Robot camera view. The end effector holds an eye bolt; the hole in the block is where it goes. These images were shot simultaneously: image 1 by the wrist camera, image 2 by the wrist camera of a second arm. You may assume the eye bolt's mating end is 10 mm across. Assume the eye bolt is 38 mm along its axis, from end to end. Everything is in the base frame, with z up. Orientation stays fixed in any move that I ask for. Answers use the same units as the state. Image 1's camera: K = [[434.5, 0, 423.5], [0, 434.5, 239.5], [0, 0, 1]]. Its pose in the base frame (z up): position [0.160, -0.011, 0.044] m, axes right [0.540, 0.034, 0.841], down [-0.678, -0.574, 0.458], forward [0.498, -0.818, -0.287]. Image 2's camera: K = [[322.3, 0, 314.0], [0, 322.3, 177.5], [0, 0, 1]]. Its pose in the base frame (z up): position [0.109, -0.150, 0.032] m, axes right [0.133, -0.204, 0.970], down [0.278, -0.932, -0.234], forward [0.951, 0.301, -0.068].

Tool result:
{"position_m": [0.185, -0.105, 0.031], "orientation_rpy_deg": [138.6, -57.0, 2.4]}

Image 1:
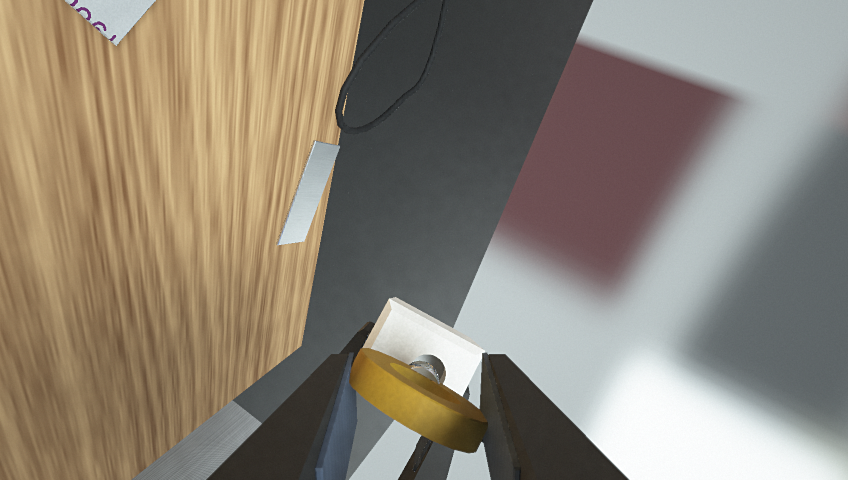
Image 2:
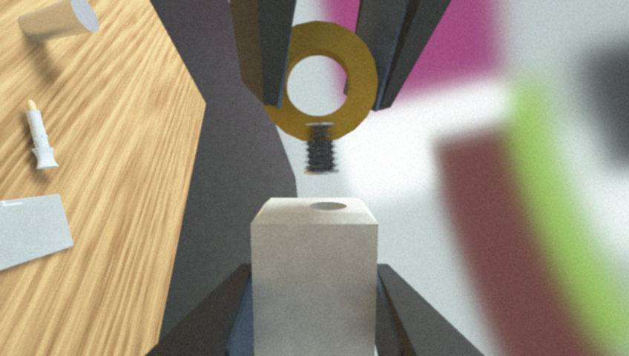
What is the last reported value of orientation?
[138.6, -57.0, 2.4]
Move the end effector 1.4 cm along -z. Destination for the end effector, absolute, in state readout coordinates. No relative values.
[0.185, -0.105, 0.017]
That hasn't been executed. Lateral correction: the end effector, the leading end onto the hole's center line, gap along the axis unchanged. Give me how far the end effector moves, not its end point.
[0.001, 0.000, 0.002]
